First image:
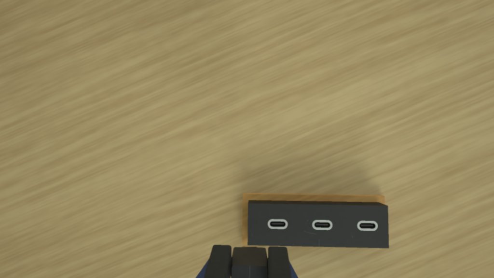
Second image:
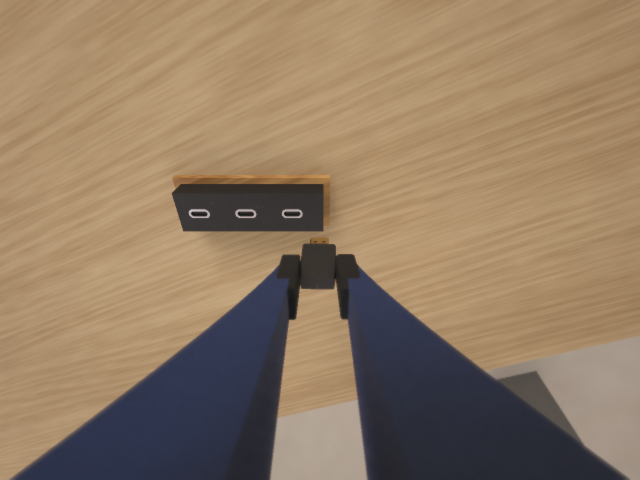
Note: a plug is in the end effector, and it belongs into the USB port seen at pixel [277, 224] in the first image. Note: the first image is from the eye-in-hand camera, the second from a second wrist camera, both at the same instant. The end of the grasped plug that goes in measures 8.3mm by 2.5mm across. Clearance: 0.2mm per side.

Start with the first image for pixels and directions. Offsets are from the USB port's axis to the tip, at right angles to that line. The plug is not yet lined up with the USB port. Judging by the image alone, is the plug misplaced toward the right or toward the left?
Toward the left
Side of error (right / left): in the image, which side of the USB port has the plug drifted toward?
Left
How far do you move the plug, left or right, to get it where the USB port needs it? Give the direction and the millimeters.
14.7 mm right
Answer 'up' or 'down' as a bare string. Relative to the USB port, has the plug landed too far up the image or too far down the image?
down
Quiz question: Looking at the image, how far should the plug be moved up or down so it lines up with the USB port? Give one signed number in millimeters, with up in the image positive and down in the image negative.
+3.7 mm
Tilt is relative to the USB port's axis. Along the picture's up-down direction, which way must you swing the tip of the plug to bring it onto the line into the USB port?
Upward
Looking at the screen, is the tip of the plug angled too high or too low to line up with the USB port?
Too low
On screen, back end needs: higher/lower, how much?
Lower, 2°
